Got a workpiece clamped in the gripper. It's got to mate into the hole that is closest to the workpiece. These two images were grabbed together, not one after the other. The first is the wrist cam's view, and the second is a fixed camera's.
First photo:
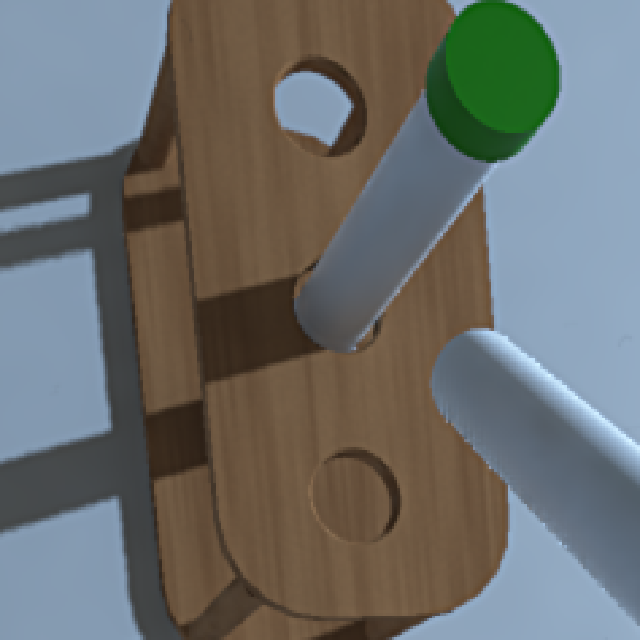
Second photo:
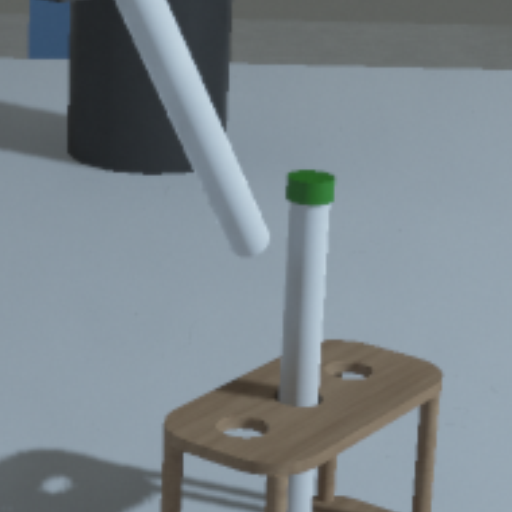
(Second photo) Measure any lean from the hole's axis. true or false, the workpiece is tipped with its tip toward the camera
false
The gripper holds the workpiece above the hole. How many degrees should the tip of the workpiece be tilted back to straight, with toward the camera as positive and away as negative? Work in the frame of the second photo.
+26°
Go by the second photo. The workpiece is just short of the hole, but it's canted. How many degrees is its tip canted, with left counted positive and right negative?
-21°
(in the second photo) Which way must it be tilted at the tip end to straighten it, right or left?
left
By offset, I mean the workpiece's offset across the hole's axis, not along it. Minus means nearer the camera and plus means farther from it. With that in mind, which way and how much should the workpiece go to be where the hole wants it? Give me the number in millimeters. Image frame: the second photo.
-1 mm
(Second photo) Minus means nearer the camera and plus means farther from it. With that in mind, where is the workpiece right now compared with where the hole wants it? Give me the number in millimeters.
+1 mm
